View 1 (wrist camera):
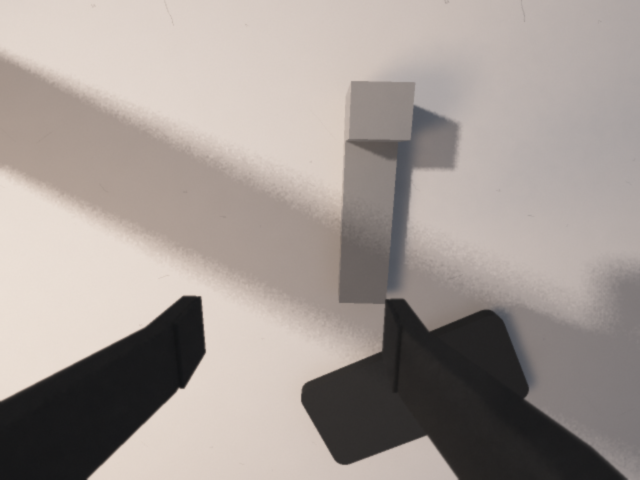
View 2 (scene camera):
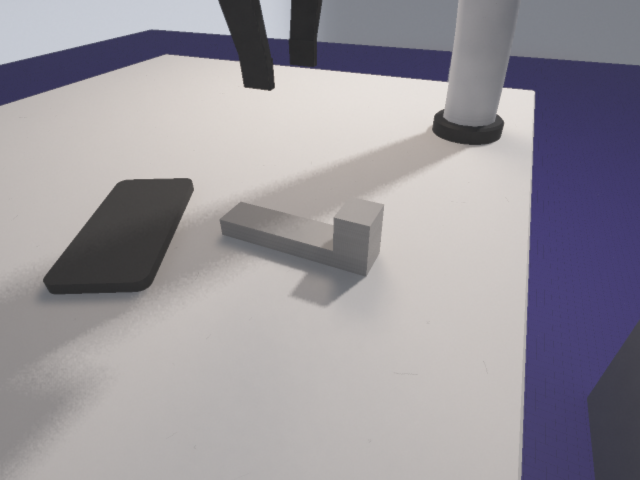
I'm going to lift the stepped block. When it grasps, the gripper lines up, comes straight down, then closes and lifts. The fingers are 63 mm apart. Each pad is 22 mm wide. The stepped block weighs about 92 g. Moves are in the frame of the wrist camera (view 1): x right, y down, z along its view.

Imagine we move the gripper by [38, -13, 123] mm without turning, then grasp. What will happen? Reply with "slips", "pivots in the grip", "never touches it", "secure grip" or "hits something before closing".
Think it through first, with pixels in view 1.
Open fingertips: [316, 263] and [404, 265]
Their height above the table: 4 mm
Way in: clear.
The fingers overlap it by 12 mm from their tips.
Width at the pads: 32 mm
Once gripped, the pads press on it head-on.
Weight: about 92 g
Center of mass: [369, 181], 59 mm horizontally from the middle of where it's gripped
The pads can hold that.
Answer: secure grip
